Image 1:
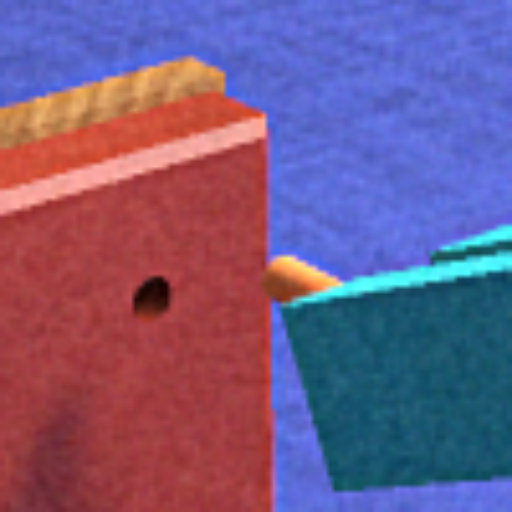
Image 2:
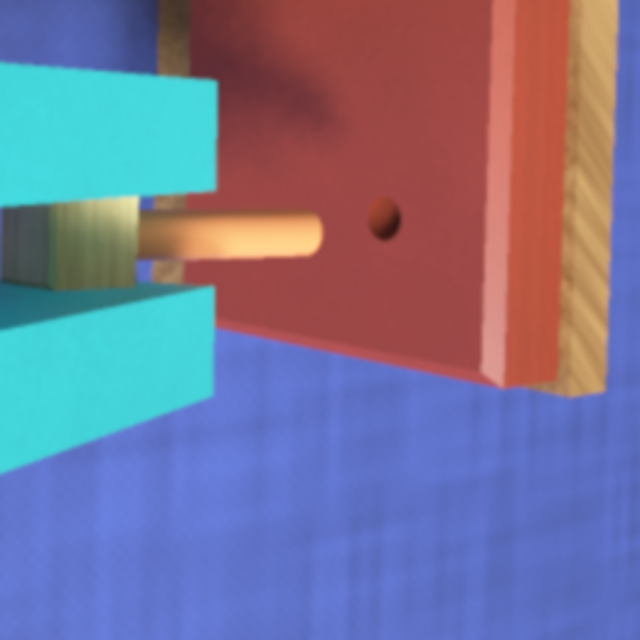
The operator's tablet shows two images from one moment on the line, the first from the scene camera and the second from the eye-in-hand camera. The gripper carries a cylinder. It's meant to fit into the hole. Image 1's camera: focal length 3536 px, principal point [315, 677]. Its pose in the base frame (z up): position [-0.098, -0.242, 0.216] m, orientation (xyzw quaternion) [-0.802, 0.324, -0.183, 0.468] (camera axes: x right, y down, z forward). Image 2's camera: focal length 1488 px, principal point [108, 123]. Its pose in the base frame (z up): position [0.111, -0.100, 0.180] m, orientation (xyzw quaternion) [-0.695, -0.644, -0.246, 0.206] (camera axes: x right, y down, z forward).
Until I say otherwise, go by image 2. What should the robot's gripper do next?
Move the cylinder 1.0 mm toward the top of the picture and 10.5 mm away from the viewer. Then push it straight in.
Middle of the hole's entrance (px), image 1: [152, 299]
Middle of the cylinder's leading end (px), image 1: [280, 278]
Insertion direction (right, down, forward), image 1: [-0.62, -0.38, 0.69]
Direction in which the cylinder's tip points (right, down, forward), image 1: [-0.60, -0.38, 0.70]
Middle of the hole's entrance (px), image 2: [384, 218]
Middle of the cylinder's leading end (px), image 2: [304, 231]
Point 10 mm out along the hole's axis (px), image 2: [325, 221]
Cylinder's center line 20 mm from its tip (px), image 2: [158, 235]
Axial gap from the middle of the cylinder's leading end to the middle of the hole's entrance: 23.9 mm
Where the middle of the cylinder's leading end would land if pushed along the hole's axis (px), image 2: [453, 224]
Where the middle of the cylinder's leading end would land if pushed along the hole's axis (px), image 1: [147, 211]
